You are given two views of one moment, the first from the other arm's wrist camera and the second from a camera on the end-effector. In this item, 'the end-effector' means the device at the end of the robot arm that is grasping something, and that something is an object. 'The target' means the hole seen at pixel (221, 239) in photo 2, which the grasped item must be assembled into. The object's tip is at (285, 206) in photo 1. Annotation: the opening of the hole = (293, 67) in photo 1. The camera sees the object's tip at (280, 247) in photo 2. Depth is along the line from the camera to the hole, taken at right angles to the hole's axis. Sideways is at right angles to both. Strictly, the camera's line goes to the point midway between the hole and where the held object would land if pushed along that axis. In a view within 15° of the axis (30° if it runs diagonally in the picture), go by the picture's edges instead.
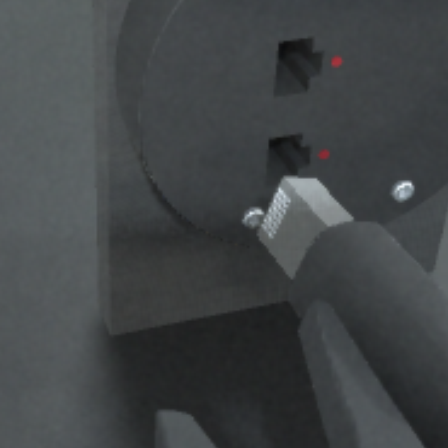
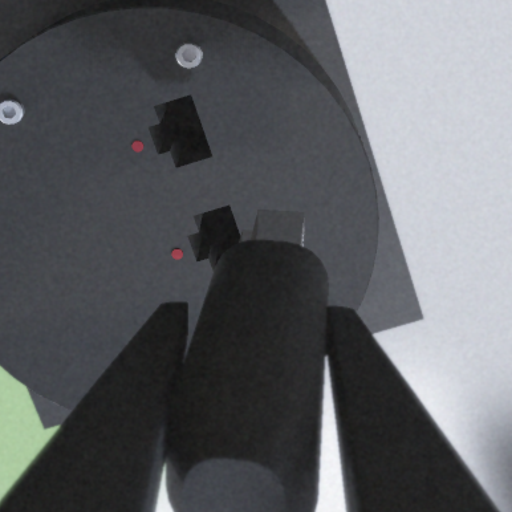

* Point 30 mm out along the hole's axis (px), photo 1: (372, 161)
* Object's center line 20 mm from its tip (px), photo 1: (353, 287)
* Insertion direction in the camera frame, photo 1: [-0.23, -0.52, 0.82]
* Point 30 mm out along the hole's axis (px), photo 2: (210, 328)
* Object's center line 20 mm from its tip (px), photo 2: (266, 323)
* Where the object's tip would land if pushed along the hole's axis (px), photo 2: (278, 178)
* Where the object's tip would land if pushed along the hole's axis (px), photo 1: (223, 114)

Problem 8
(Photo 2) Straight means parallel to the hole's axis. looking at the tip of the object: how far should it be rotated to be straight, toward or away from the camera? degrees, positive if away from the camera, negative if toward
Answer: +2°

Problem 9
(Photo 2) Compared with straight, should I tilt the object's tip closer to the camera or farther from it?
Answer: Farther from the camera.

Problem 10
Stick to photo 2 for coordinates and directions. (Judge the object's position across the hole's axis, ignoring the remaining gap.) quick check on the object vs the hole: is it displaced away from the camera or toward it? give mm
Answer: toward the camera, 12.2 mm

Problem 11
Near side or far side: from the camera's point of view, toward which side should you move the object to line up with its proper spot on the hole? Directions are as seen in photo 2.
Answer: Far side

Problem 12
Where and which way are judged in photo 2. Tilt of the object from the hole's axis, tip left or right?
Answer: Right

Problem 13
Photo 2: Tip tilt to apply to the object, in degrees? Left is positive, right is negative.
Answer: +5°

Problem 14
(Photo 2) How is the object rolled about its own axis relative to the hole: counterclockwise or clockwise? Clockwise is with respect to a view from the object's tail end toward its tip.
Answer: Clockwise

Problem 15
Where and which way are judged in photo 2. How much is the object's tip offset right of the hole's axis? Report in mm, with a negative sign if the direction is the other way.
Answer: 9.4

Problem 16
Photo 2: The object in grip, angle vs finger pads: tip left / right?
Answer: Right
